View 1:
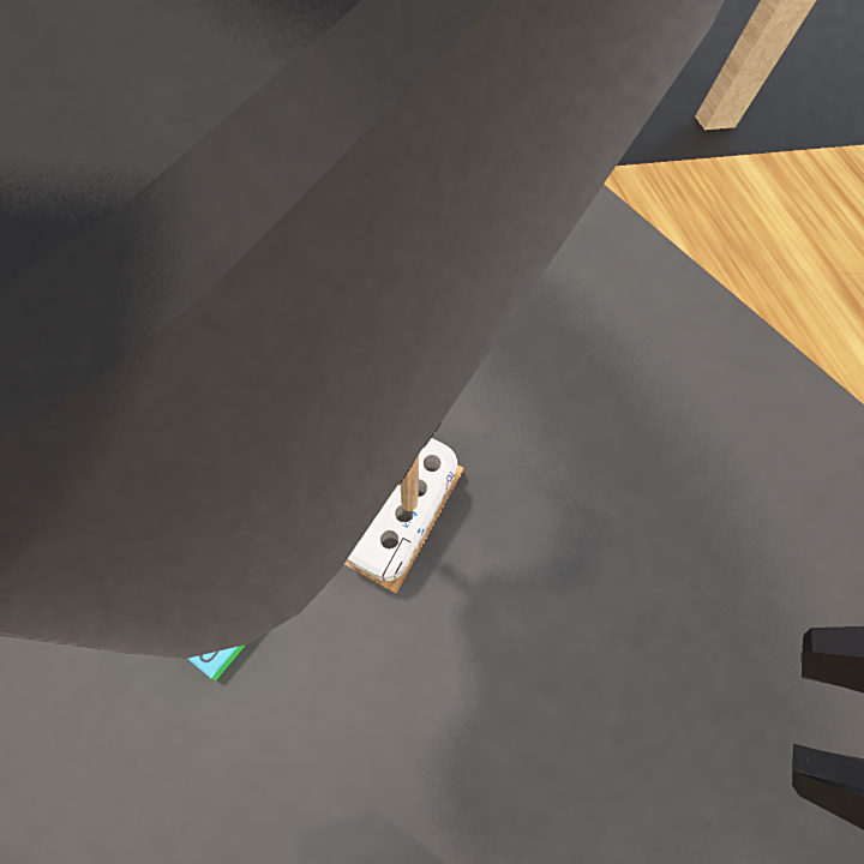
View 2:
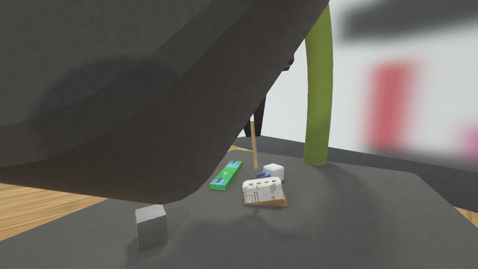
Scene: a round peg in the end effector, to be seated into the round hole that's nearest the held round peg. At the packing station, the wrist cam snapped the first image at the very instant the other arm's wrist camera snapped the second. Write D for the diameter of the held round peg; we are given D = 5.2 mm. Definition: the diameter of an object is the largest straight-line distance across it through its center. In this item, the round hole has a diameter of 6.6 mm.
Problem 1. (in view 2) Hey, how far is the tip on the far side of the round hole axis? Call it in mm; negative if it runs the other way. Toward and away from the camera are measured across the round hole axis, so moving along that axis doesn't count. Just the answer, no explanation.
-1.8
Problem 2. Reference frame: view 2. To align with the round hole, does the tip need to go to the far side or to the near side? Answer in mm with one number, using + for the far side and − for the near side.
1.8
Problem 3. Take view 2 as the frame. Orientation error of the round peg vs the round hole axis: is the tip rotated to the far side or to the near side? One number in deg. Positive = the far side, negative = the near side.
-4
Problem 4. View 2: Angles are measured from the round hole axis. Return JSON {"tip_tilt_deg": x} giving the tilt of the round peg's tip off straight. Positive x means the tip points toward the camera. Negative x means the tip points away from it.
{"tip_tilt_deg": 4}
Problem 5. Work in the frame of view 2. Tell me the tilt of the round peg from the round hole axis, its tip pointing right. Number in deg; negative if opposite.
-5
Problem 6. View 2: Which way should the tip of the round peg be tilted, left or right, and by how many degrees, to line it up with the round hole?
Right, 5 degrees
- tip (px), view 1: (409, 503)
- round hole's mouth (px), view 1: (404, 513)
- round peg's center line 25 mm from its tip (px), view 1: (408, 474)
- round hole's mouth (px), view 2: (258, 183)
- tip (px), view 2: (256, 168)
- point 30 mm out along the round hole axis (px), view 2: (254, 161)
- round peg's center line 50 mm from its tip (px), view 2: (252, 130)
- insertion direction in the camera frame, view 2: [0.18, 0.98, 0.13]
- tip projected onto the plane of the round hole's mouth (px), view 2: (258, 183)
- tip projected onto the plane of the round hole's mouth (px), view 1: (408, 515)
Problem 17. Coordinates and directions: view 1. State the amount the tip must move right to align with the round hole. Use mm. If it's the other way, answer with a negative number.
-1.6
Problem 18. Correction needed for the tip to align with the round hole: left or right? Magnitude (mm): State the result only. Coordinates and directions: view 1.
left, 1.6 mm
